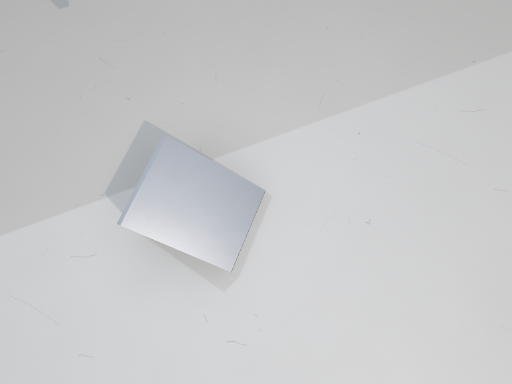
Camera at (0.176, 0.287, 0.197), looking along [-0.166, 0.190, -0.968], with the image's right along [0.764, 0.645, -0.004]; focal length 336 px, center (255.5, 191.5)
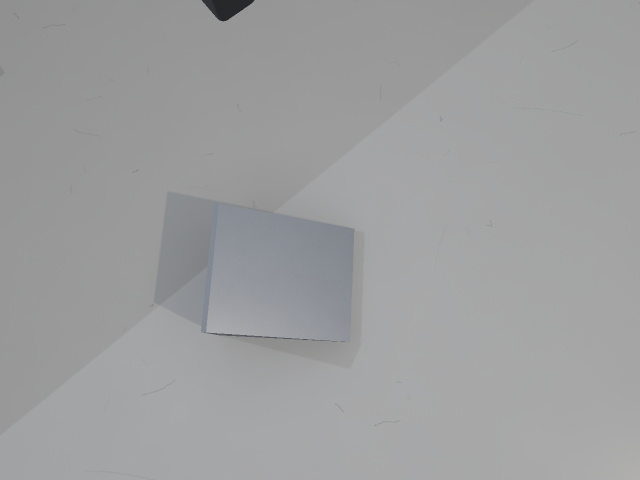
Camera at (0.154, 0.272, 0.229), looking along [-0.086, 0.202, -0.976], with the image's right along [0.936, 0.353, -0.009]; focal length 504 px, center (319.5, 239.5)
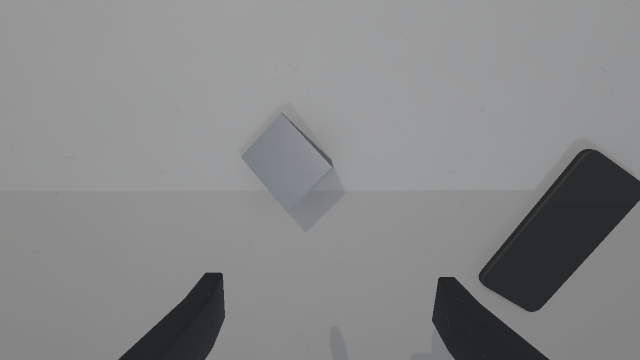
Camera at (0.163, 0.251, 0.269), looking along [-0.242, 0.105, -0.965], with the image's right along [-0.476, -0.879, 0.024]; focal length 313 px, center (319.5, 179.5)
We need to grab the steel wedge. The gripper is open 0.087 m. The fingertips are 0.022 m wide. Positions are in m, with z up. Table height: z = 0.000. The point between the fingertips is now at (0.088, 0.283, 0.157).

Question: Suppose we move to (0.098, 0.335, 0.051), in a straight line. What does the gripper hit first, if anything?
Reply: Nothing
